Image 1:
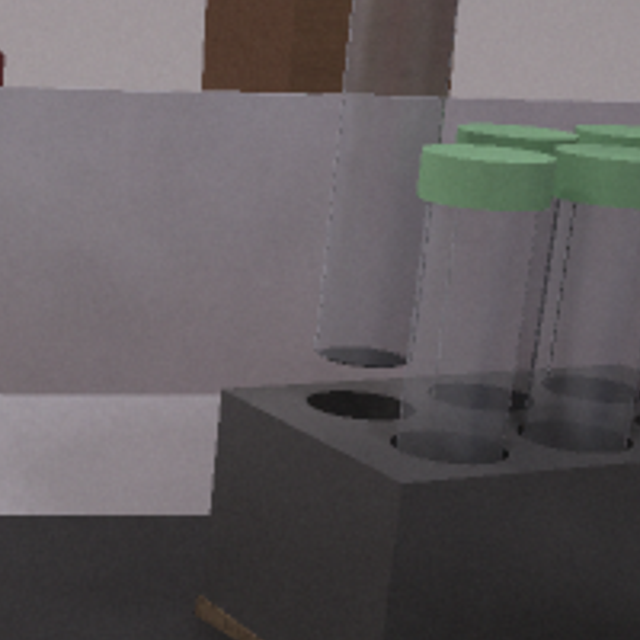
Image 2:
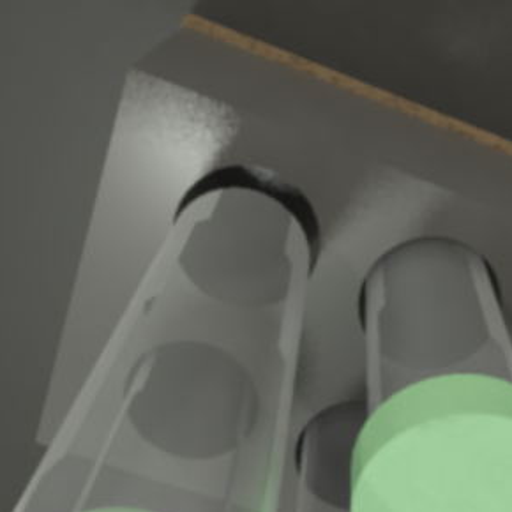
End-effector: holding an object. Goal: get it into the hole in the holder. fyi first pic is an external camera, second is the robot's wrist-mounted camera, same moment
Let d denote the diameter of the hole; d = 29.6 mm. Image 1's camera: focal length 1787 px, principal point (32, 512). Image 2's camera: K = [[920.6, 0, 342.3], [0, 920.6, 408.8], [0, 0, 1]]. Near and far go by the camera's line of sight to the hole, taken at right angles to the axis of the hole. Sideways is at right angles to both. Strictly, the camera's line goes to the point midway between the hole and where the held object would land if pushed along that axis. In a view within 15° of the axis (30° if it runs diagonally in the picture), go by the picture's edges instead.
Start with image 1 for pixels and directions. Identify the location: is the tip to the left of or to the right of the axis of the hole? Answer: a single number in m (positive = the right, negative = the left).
-0.0009
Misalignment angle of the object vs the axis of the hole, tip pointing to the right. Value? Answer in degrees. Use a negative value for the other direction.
0
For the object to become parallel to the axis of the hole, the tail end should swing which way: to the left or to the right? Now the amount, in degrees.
0°
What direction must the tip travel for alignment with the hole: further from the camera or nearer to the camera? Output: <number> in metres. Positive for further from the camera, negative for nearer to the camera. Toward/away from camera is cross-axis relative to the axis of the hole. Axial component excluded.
-0.0008
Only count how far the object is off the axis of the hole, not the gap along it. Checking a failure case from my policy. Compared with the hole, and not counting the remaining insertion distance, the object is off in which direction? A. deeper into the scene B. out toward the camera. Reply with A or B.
A
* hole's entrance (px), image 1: (360, 405)
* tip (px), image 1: (363, 357)
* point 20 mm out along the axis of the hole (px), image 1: (369, 332)
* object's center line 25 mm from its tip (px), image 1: (374, 265)
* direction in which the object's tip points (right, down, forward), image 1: [-0.06, 0.95, 0.32]
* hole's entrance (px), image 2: (246, 239)
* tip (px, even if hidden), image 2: (239, 256)
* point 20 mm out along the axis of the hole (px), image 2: (234, 275)
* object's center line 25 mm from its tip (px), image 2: (222, 308)
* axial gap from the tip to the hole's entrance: 0.0131 m
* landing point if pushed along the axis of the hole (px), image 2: (246, 233)
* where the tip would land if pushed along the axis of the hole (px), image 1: (357, 404)
